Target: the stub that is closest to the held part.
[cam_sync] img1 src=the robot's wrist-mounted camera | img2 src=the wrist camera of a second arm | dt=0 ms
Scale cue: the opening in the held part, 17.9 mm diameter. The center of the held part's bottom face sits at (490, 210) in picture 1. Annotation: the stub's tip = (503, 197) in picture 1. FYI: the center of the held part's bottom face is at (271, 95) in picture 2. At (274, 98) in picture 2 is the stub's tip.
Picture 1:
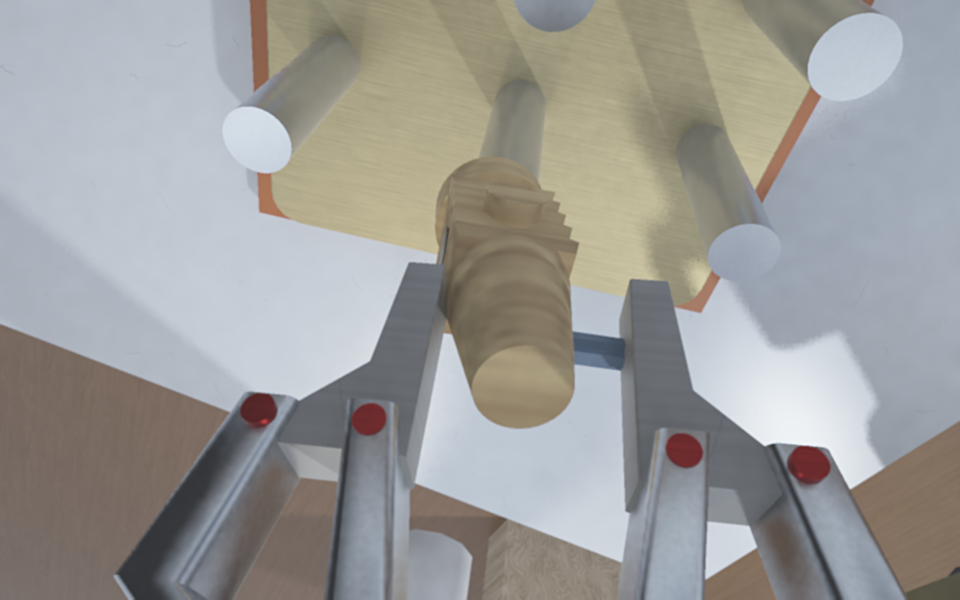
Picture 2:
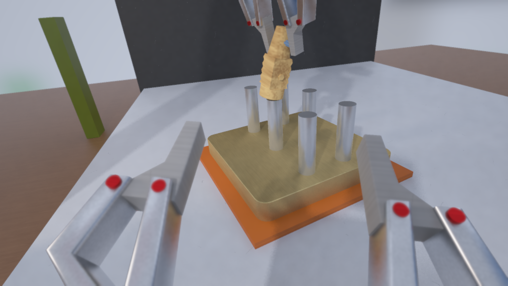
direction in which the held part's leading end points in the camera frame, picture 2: [-0.15, 0.87, 0.48]
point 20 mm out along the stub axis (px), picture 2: (273, 80)

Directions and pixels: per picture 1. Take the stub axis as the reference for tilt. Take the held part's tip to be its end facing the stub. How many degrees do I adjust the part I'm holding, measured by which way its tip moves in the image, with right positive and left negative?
8°

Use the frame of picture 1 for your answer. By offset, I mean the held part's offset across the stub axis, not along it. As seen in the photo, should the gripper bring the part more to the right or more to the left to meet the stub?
It should bring it more to the right.

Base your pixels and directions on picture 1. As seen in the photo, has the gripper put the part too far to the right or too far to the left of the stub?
It has put it too far to the left.

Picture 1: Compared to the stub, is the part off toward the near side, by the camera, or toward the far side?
Toward the far side, 2.2 mm.

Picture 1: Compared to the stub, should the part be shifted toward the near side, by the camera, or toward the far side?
Toward the near side, 2.2 mm.
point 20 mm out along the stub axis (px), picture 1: (494, 242)
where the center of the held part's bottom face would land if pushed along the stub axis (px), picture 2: (271, 98)

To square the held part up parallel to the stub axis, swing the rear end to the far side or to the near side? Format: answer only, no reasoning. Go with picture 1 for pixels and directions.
far side

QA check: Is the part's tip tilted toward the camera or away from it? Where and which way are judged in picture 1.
The tip is tilted 10° away from the camera.
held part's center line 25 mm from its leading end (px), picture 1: (498, 254)
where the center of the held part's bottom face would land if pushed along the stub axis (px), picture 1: (491, 203)
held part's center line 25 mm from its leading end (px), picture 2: (275, 72)
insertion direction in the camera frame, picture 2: [0.07, 0.89, 0.44]
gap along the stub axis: 0.0030 m

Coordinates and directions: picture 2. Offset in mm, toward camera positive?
-0.9 mm

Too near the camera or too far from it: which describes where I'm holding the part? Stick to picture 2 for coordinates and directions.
Too far from it.

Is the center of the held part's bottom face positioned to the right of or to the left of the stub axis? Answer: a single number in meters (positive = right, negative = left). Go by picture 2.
-0.0031

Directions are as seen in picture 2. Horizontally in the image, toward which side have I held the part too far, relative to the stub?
The left.

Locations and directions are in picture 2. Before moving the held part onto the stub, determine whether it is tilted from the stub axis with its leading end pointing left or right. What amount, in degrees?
left, 13 degrees

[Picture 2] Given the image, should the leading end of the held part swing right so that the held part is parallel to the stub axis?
yes
